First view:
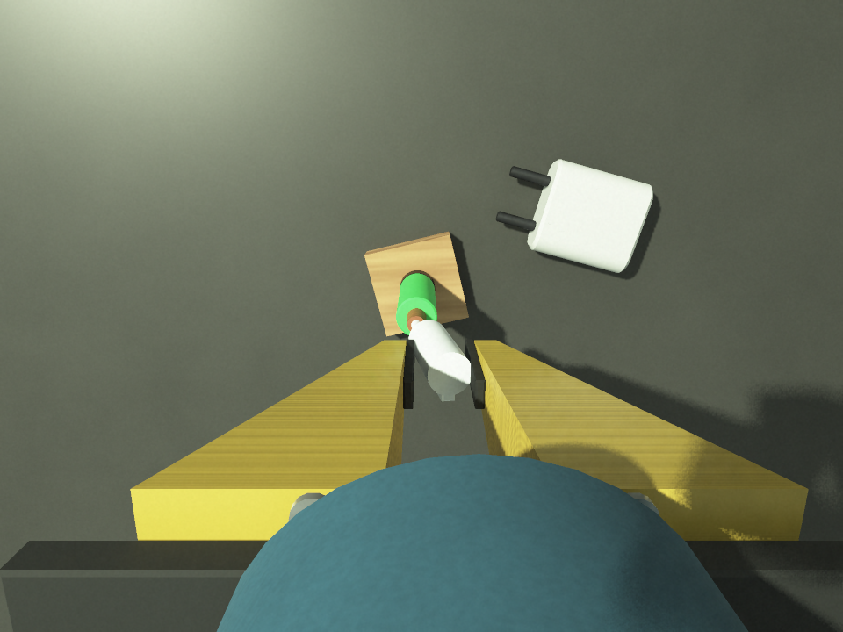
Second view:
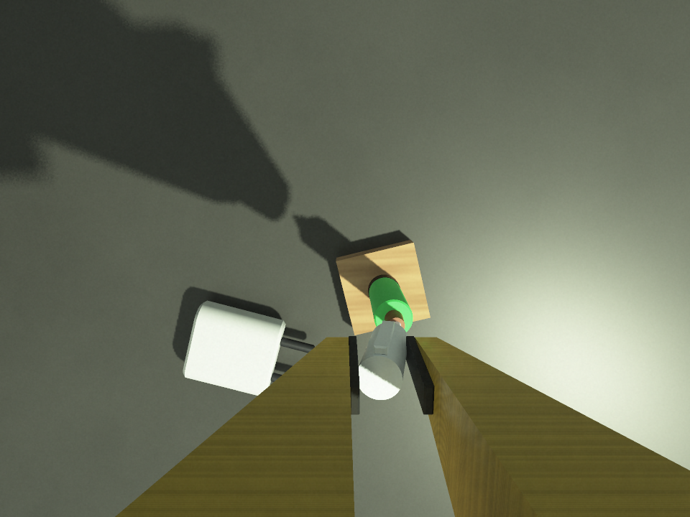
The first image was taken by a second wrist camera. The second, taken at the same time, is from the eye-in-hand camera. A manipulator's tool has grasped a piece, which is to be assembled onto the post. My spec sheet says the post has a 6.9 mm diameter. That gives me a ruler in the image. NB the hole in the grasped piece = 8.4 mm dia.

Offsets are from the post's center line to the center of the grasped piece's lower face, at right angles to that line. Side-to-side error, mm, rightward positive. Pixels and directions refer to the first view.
3.7 mm

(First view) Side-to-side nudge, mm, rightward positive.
-3.7 mm

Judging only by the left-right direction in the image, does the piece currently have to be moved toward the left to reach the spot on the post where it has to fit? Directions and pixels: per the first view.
Yes

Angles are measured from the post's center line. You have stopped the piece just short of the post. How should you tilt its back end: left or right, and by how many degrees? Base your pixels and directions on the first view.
Left, 11°

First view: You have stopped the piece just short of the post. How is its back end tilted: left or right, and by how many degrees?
Right, 11°
